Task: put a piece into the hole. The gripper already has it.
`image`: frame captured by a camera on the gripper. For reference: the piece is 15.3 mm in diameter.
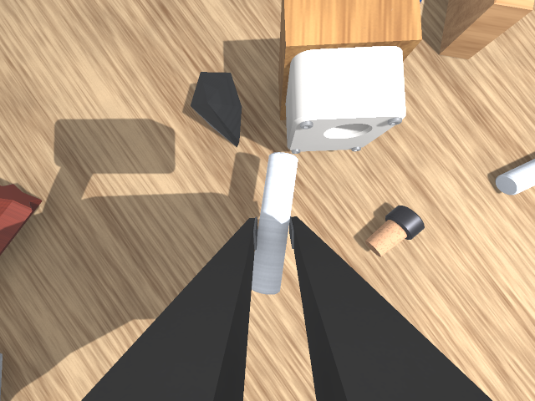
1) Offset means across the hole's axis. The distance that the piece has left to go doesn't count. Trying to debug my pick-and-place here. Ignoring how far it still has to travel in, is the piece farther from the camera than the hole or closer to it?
Farther
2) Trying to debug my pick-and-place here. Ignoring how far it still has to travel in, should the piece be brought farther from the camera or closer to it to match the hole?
Closer
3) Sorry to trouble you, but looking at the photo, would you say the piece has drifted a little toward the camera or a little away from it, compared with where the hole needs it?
away
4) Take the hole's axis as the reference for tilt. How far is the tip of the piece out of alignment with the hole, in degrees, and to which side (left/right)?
10 degrees, right
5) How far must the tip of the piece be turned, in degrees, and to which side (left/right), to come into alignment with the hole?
10 degrees, left
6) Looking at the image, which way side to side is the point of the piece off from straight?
Right
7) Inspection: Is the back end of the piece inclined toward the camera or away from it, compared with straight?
The back end is inclined 5° toward the camera.
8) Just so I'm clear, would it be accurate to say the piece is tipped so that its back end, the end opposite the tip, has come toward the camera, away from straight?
Yes
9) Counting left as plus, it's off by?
31.6 mm
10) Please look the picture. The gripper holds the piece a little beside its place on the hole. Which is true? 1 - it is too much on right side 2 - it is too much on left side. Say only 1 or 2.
2
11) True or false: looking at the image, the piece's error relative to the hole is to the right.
False
